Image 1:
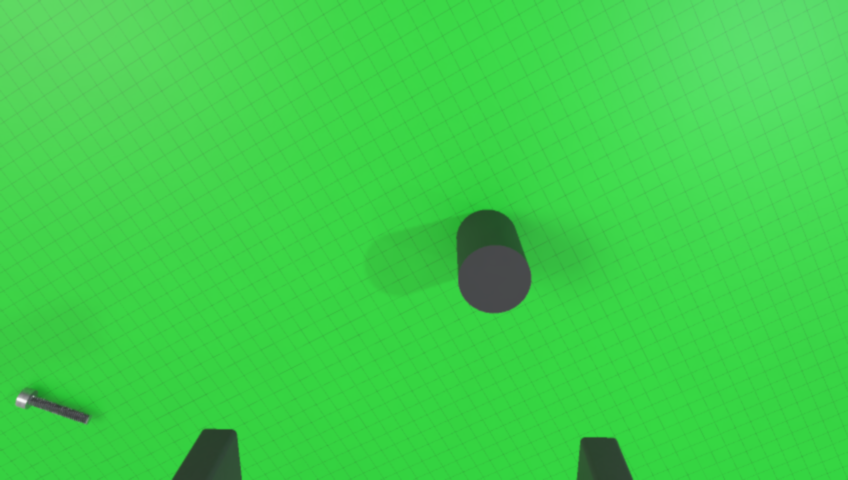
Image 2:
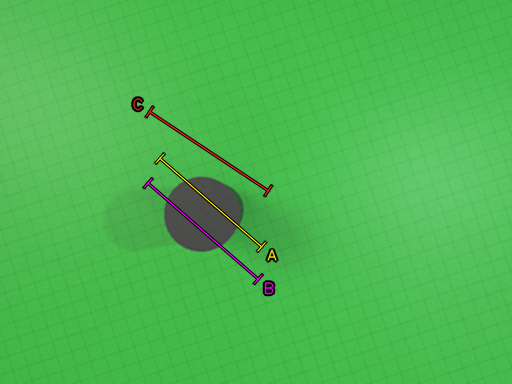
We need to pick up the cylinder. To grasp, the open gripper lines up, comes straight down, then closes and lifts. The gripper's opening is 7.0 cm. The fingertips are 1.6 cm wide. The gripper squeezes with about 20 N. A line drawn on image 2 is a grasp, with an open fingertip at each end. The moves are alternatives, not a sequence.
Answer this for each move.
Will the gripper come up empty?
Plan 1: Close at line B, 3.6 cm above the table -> No
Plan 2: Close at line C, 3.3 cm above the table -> Yes
